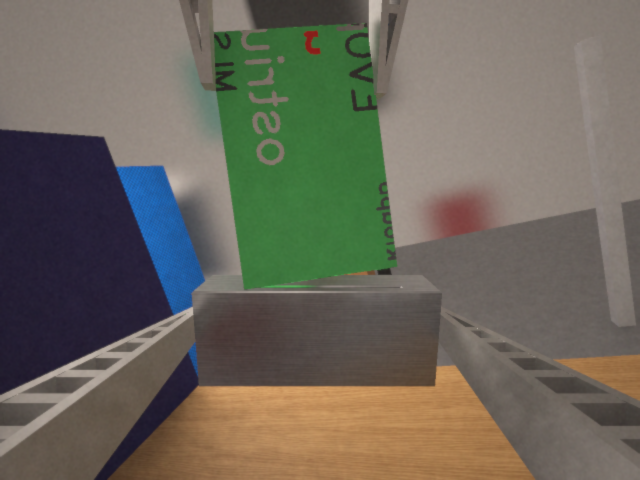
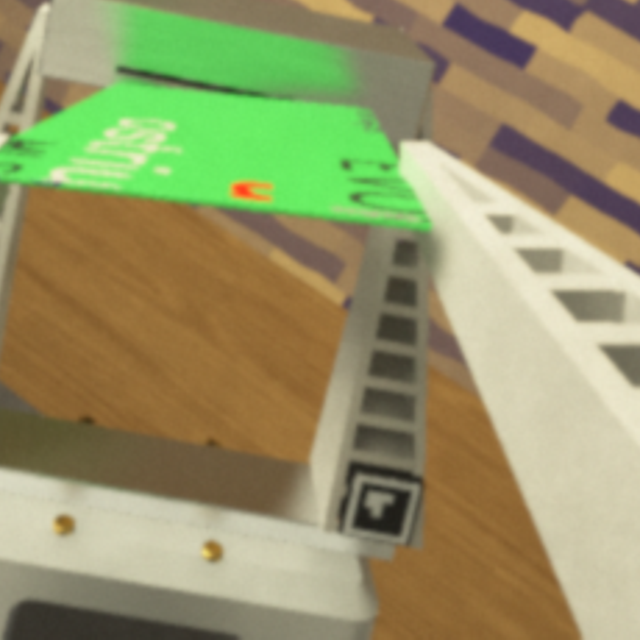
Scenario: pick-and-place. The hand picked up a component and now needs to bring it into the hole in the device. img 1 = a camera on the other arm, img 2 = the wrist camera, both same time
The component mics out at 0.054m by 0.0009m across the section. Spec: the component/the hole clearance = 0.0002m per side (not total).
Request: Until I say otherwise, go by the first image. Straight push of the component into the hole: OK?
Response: No. Tilt the component's tail end 8° right and 8° closer to the camera, pivoting on its tip. Roll it 7° clockwise, as seen from its tail end. Then slide it straight in.
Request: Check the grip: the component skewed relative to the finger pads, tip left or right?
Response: right
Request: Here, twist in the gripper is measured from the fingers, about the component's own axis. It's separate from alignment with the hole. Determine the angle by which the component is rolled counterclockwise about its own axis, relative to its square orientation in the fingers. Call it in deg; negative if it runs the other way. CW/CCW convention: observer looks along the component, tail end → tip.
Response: -4
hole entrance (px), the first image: [322, 286]
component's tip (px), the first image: [322, 277]
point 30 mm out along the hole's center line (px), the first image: [322, 200]
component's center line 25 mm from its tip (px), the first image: [313, 206]
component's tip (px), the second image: [241, 97]
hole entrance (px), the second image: [240, 94]
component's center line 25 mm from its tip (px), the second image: [231, 115]
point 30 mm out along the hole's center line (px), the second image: [245, 143]
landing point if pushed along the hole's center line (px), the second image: [240, 93]
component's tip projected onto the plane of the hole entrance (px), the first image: [322, 286]
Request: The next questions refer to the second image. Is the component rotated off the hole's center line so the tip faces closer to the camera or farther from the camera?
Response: farther
